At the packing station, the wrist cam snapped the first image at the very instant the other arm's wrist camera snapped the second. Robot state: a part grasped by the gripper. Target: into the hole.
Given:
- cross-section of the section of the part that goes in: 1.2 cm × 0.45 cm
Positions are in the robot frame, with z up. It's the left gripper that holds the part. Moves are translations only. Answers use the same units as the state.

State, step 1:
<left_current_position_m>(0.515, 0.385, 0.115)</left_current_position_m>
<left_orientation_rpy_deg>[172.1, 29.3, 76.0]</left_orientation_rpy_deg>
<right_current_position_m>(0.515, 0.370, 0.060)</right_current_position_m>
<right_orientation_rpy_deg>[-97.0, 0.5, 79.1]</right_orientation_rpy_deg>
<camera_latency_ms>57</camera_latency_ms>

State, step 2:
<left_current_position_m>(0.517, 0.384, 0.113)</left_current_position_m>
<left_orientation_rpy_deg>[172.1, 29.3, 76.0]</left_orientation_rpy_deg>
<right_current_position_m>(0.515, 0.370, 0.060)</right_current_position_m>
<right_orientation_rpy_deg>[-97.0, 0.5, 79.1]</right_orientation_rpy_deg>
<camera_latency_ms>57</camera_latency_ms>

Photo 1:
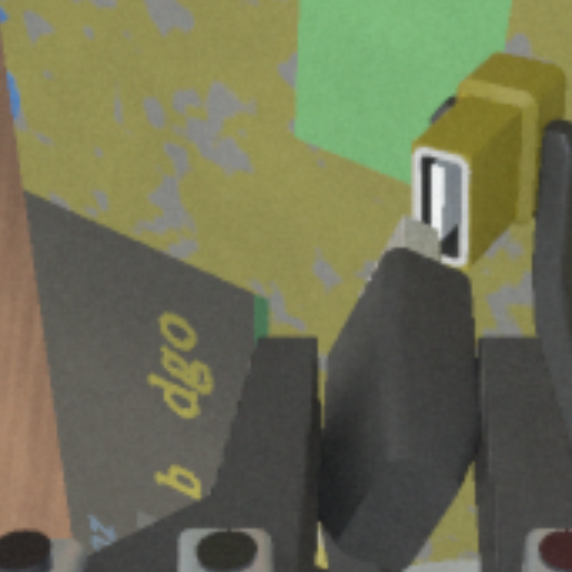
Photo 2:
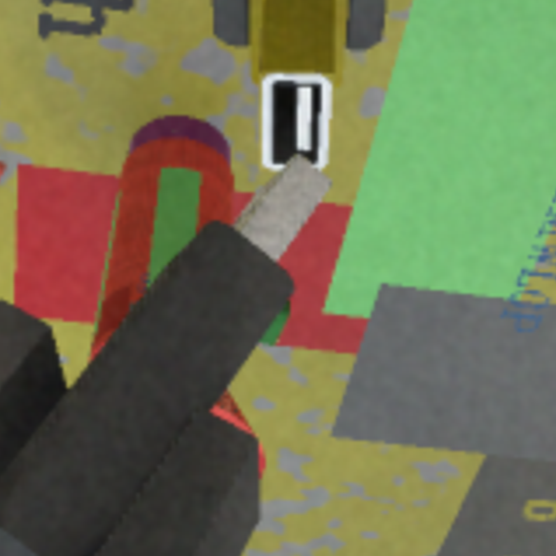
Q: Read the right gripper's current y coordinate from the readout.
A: 0.370
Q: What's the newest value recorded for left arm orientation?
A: [172.1, 29.3, 76.0]
